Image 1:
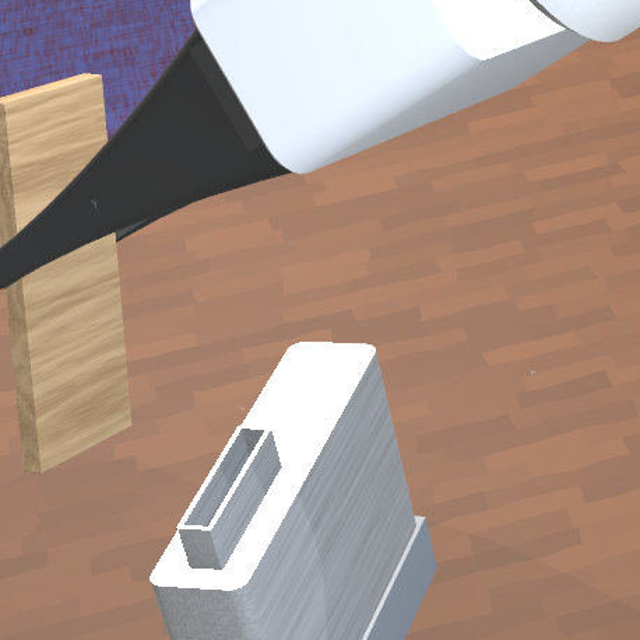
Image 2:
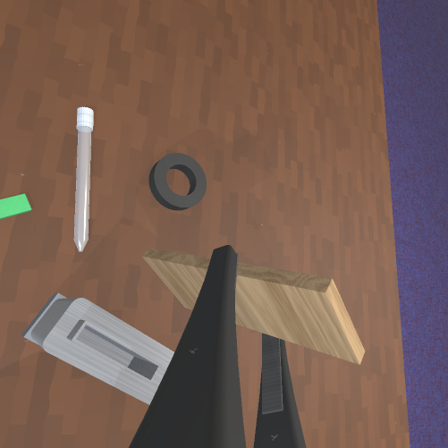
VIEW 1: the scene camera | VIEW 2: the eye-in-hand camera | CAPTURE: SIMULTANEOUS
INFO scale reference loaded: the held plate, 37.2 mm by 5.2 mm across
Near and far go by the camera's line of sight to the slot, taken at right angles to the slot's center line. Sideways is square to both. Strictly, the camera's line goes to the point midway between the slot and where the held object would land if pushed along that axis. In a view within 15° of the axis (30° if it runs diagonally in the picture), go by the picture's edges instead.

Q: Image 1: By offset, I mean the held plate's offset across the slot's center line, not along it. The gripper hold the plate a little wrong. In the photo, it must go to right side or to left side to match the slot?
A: Right side
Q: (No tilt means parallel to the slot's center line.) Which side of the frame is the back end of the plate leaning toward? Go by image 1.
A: Right
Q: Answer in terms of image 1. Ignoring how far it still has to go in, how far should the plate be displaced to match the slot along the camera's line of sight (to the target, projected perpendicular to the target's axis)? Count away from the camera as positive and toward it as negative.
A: -18.6 mm
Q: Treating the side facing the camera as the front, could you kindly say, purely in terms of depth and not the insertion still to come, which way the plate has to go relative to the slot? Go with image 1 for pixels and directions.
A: Toward the front
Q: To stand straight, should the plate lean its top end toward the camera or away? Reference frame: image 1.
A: toward
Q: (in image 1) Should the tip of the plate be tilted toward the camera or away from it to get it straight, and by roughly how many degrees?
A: Away from the camera, 14°
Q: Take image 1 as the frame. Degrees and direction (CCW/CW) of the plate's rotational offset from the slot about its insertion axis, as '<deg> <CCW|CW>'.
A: 8 CW
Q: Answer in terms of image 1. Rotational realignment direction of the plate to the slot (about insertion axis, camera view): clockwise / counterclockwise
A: counterclockwise
